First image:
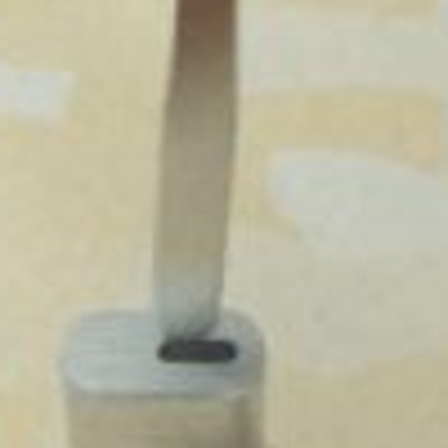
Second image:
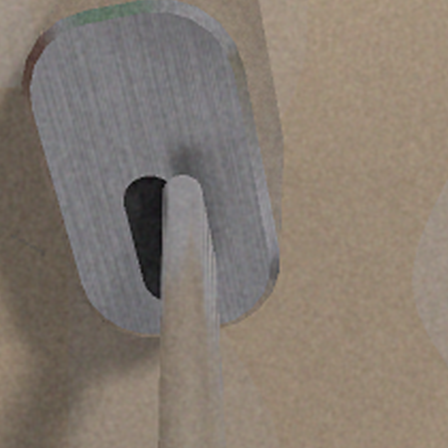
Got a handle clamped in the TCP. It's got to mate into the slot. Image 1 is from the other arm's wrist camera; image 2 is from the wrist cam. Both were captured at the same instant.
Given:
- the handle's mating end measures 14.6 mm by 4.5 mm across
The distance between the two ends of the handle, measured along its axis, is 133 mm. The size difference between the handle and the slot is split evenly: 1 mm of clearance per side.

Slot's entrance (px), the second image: (160, 240)
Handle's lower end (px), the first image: (183, 334)
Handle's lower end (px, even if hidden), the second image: (190, 215)
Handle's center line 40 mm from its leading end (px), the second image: (193, 416)
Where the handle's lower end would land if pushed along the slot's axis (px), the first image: (183, 336)
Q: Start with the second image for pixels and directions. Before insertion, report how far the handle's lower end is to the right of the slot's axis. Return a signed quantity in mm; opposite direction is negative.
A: 3
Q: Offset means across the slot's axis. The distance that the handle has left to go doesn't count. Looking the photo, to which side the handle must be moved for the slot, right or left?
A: Left
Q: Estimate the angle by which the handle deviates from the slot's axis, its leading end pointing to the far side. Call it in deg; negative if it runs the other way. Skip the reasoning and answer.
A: -3
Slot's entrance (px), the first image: (197, 351)
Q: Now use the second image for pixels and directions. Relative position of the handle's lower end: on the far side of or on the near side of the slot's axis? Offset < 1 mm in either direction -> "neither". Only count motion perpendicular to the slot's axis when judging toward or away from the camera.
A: Near side
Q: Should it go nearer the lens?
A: No
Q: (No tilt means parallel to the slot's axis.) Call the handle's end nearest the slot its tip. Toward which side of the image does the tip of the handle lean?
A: Left
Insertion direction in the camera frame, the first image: [0.09, 0.78, 0.63]
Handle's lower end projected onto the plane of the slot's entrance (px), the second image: (190, 213)
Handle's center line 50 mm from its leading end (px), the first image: (198, 130)
